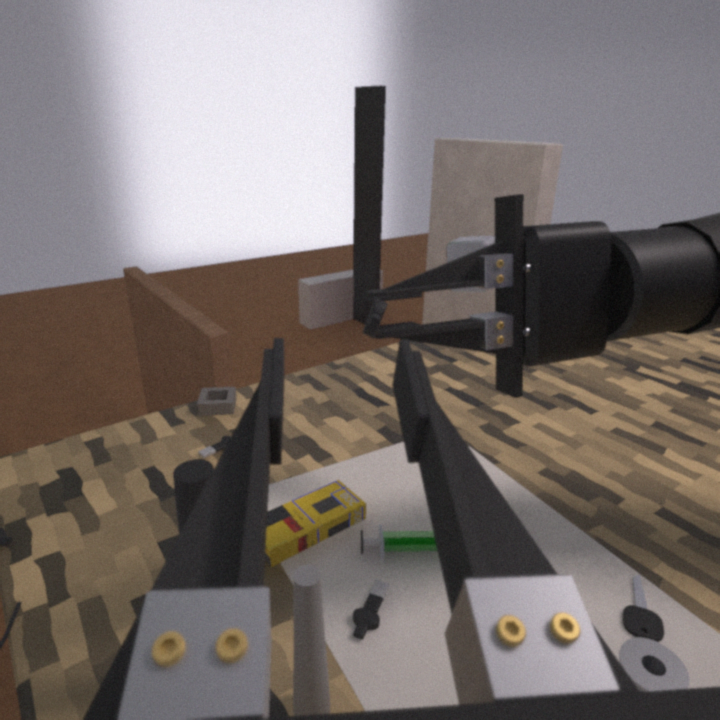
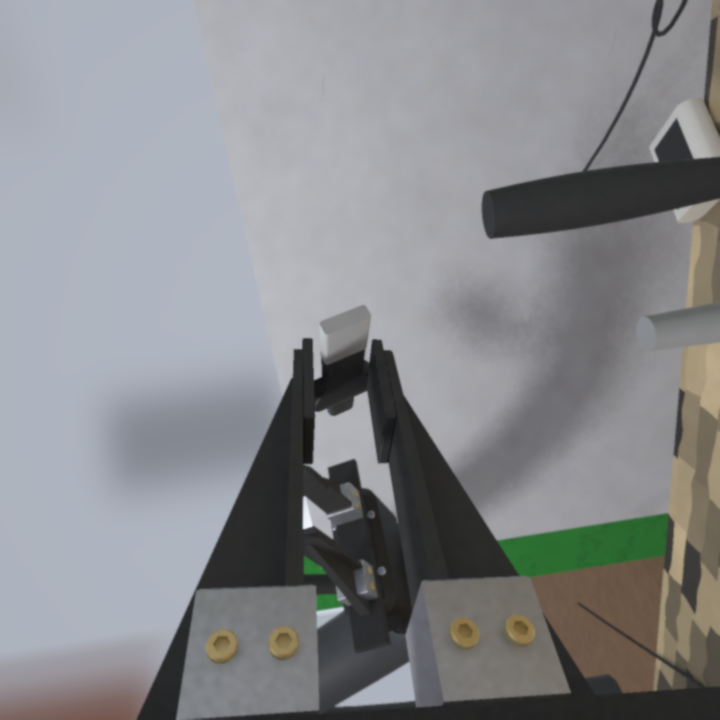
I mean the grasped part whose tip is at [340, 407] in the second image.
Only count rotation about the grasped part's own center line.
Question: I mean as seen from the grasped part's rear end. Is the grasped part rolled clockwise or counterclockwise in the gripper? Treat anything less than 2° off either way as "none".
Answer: Counterclockwise
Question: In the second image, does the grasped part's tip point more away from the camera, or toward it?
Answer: Away
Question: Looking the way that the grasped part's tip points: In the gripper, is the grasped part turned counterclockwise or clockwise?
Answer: Counterclockwise
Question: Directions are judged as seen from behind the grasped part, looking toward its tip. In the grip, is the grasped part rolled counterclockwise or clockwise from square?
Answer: Counterclockwise
